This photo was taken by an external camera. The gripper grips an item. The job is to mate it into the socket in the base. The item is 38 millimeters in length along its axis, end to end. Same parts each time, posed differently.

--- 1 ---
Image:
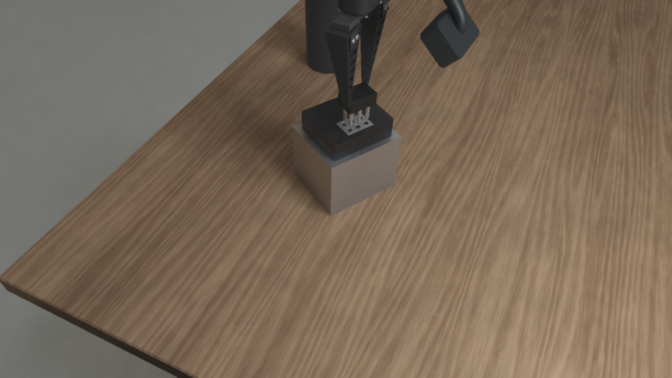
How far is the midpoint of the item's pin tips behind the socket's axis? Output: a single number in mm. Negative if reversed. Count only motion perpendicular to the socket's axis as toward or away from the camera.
-3
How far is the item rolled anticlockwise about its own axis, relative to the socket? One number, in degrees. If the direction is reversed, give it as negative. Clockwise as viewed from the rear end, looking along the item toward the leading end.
1
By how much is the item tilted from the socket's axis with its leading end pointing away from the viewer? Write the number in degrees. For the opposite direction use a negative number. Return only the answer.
1
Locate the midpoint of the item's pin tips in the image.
[355, 117]
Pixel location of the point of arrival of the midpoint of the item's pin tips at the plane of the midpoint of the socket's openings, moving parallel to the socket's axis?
[355, 125]
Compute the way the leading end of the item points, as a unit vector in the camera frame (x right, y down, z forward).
[-0.03, 0.67, 0.74]

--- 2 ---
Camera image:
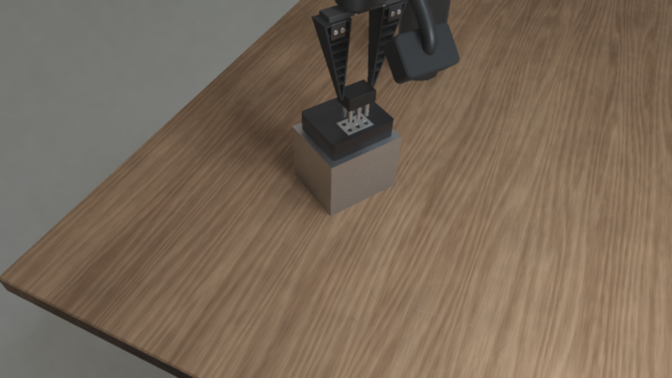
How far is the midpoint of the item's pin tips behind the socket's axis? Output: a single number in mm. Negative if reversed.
0
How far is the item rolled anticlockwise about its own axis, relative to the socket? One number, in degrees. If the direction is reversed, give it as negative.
0
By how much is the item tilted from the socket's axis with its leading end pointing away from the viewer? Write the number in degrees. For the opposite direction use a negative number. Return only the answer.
0
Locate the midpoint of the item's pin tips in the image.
[355, 115]
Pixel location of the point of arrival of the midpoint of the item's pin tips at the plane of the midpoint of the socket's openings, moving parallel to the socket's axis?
[354, 123]
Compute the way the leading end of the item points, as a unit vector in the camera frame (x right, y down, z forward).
[-0.02, 0.69, 0.73]

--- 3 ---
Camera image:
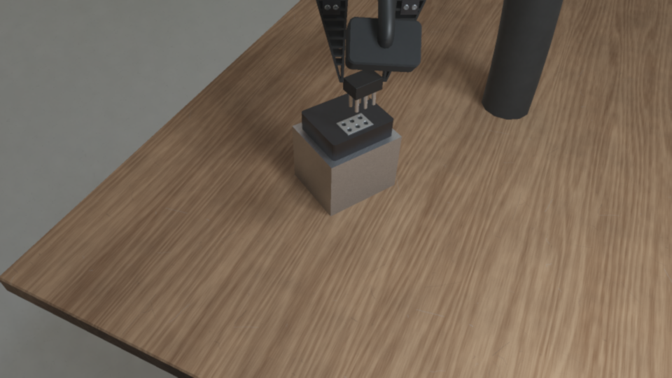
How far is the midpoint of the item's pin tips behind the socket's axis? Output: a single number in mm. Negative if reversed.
-1
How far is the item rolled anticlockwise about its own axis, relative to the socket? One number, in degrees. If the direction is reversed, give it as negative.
1
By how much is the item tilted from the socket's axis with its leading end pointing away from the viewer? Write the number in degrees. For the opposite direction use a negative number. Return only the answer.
0
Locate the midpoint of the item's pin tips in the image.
[361, 104]
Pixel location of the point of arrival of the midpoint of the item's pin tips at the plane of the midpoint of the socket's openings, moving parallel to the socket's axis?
[360, 124]
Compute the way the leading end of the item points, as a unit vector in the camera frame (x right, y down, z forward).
[0.00, 0.69, 0.73]

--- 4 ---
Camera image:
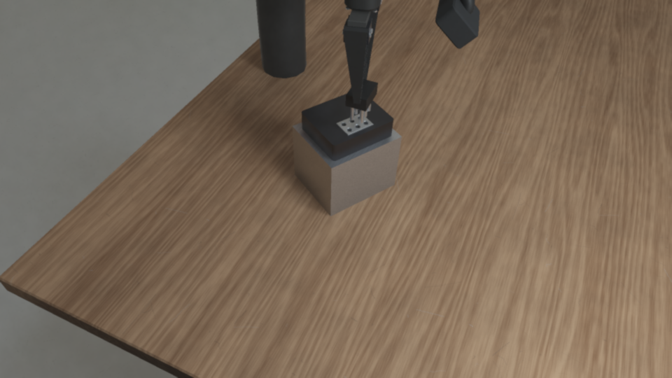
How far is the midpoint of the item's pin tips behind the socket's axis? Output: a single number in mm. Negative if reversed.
4
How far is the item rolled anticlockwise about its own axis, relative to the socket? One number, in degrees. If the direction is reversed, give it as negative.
33
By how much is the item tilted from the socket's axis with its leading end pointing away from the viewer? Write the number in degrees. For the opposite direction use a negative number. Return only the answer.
0
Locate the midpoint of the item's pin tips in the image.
[360, 114]
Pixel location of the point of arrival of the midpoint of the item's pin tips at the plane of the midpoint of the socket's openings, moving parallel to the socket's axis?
[359, 121]
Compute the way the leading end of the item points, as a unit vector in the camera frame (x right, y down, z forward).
[-0.02, 0.69, 0.73]

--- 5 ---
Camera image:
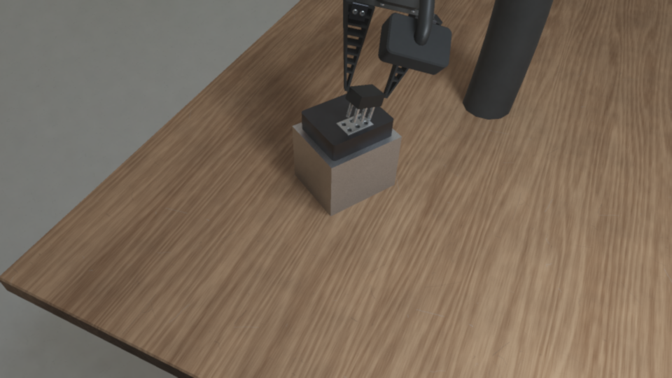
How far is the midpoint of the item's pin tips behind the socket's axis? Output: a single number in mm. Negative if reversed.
5
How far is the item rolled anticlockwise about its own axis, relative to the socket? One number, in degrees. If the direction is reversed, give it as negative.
1
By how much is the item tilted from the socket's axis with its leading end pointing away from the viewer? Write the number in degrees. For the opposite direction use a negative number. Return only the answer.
-11
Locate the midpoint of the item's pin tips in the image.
[358, 118]
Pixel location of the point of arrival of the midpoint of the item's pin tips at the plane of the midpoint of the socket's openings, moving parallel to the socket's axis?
[358, 120]
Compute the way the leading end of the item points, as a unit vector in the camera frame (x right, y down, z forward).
[-0.25, 0.78, 0.58]
